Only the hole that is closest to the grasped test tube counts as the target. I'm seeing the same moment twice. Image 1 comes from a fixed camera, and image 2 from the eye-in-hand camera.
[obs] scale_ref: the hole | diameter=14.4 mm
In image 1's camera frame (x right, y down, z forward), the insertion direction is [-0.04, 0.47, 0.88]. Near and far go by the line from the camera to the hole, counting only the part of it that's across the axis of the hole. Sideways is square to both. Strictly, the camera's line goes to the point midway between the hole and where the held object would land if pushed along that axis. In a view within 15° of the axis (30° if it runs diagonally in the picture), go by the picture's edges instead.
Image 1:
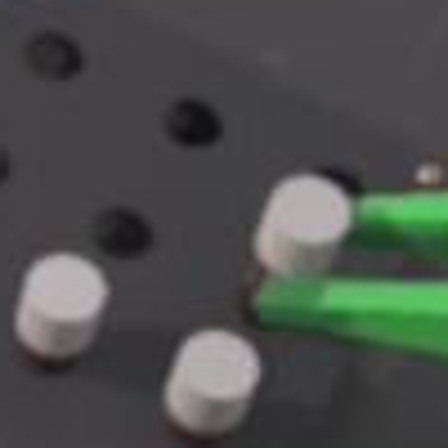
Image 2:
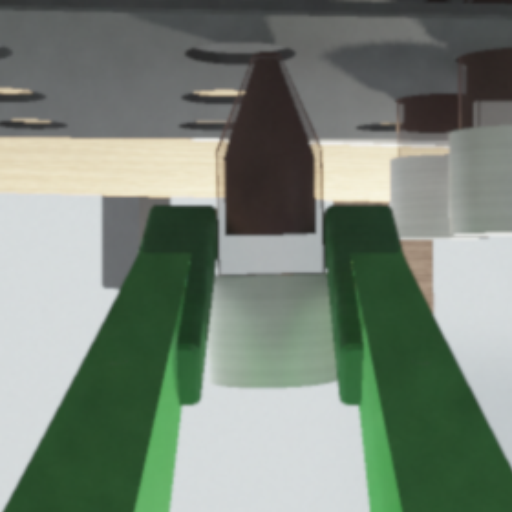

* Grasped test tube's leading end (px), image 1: [267, 318]
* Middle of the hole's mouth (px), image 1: [268, 305]
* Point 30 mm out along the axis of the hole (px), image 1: [298, 226]
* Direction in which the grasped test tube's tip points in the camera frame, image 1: [-0.03, 0.46, 0.89]
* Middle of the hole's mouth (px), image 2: [240, 54]
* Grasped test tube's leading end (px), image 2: [266, 53]
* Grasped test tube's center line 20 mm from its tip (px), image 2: [270, 209]
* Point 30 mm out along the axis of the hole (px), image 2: [241, 286]
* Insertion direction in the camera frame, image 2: [-0.01, -1.00, 0.02]
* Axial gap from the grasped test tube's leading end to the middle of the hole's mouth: 0 mm
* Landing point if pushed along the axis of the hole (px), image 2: [266, 52]
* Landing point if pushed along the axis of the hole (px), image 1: [267, 318]

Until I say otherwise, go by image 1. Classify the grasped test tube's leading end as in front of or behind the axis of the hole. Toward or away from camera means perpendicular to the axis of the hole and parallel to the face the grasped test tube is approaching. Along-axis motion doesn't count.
In front

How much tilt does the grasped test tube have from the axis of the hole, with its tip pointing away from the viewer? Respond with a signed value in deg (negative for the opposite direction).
1
